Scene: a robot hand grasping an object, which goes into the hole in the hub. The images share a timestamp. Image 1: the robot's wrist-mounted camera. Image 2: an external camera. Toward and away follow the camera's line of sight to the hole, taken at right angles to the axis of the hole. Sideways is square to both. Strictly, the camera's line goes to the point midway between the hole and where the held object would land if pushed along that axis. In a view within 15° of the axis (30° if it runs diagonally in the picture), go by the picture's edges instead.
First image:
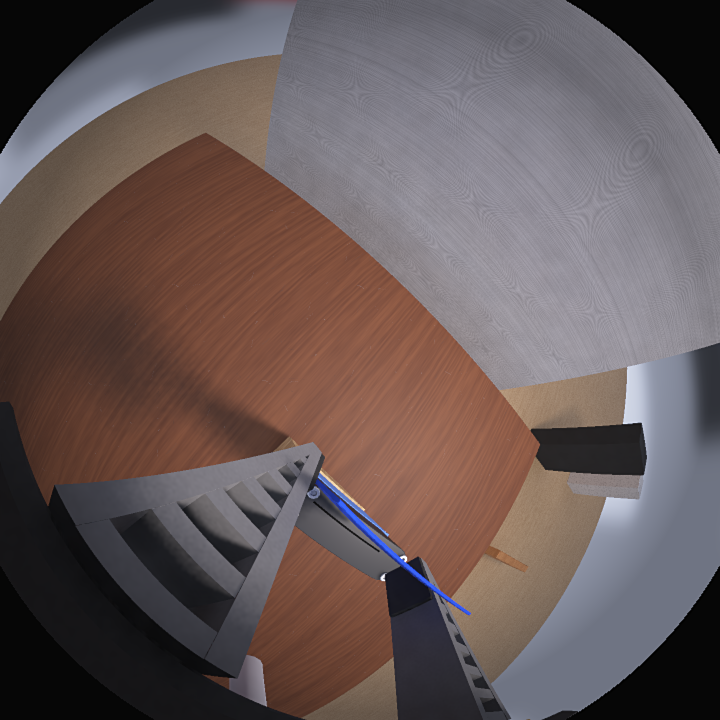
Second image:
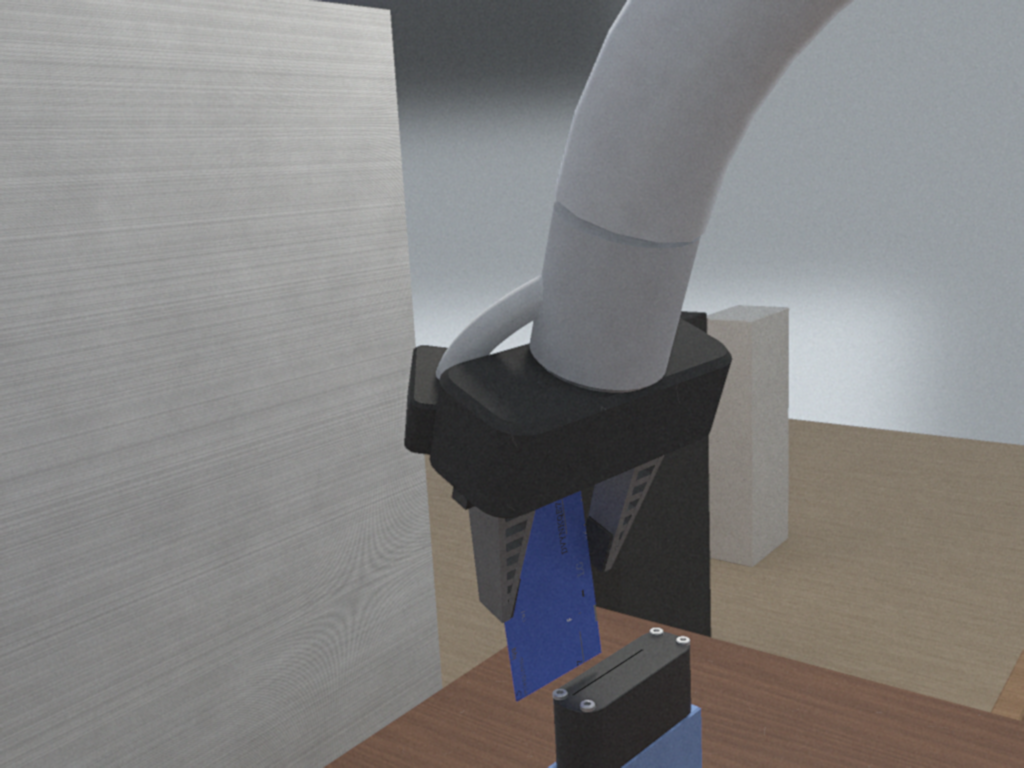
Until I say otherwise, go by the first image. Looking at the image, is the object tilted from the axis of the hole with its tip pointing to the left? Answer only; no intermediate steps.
yes
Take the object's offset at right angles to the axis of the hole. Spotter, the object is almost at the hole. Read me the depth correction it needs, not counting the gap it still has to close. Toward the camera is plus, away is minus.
-26.9 mm
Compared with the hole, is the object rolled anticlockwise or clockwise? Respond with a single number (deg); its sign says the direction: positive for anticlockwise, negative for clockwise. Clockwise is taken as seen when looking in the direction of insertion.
-6.1
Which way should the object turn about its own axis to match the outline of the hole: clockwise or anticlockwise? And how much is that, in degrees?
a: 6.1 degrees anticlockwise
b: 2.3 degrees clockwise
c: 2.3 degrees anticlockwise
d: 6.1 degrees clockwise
a
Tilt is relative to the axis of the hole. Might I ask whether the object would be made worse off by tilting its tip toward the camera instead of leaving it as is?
No
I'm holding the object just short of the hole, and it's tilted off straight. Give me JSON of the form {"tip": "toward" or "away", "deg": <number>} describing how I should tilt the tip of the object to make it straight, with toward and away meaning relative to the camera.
{"tip": "toward", "deg": 3.8}
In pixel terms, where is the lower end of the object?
[328, 496]
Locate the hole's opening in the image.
[348, 529]
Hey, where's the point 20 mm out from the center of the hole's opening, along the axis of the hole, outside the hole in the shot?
[360, 545]
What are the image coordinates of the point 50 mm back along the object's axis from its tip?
[362, 529]
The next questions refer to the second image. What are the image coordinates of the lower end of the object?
[560, 676]
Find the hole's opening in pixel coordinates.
[609, 671]
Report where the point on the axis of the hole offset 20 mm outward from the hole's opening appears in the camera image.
[607, 632]
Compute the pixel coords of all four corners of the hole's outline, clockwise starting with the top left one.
[572, 693], [640, 650], [642, 650], [575, 694]
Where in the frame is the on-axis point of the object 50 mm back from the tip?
[546, 575]
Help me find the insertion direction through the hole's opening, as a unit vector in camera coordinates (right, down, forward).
[0.06, 0.98, 0.22]
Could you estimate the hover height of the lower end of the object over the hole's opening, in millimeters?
6.2 mm
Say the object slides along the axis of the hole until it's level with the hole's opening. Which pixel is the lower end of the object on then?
[560, 688]
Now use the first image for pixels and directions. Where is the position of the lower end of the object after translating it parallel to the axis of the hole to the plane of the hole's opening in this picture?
[325, 493]
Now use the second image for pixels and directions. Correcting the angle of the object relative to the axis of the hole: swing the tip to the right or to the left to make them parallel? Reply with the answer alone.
left
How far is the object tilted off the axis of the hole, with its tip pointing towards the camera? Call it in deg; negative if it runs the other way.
0.2
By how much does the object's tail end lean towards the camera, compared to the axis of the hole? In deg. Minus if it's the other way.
-0.2
